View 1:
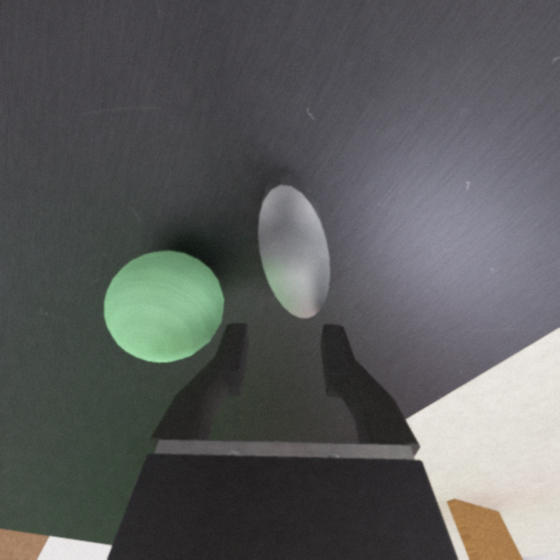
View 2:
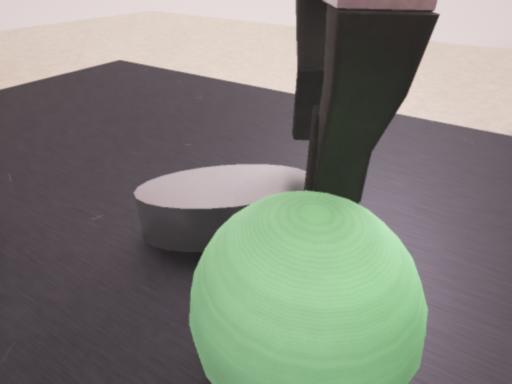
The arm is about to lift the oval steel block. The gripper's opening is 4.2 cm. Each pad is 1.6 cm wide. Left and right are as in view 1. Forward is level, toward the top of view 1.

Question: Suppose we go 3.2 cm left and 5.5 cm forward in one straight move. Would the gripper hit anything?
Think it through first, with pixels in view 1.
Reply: Path of the gripper's tip: (284, 335) to (216, 249)
Height above the table: 3.9 cm to 3.9 cm
After 0.9 cm, a finger hits the ball at (215, 319).
Answer: Yes
